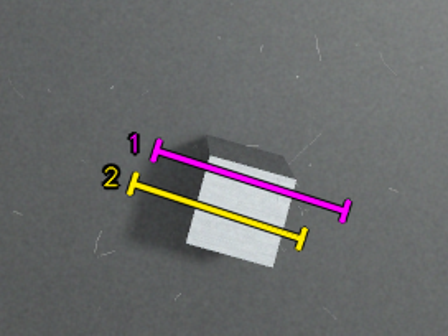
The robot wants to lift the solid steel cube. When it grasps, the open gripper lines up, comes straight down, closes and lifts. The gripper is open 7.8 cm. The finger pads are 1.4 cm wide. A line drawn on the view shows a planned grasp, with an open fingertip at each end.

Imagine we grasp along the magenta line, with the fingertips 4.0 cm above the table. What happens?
The fingers miss it, and close on air.
